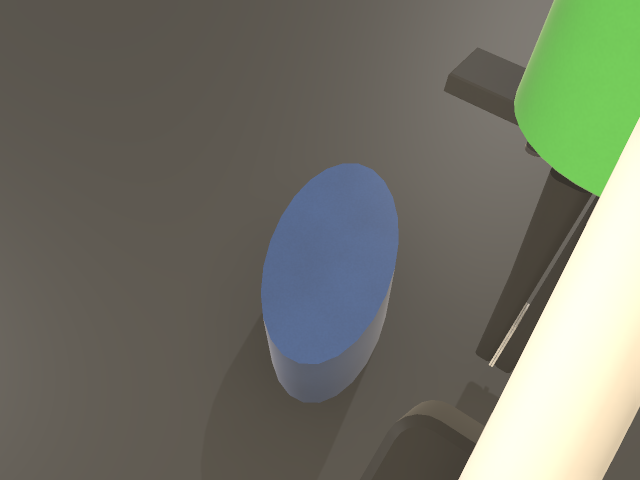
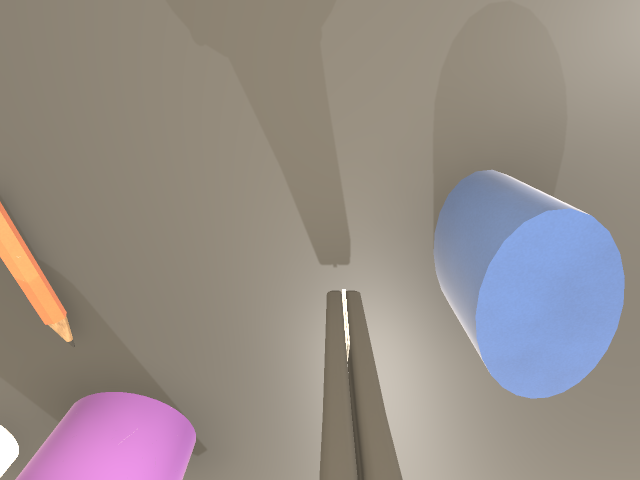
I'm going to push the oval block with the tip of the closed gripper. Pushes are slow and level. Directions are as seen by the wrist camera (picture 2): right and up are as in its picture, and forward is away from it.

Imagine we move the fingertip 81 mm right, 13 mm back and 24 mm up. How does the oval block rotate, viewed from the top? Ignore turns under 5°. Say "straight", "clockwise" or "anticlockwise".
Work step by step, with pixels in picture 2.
The push goes from (342, 298) to (550, 243).
In picture 2, it goes mostly right.
The center of mass is at (512, 285). Projected to the push's height, it's at (501, 274).
The push's line passes above the center of mass.
Pushing right, above the center of mass, turns it clockwise.
Answer: clockwise

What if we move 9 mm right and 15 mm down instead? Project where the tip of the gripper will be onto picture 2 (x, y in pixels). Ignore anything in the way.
(363, 332)

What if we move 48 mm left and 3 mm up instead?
(233, 292)

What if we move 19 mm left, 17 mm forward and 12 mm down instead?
(302, 314)

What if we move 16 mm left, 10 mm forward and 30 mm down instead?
(307, 356)
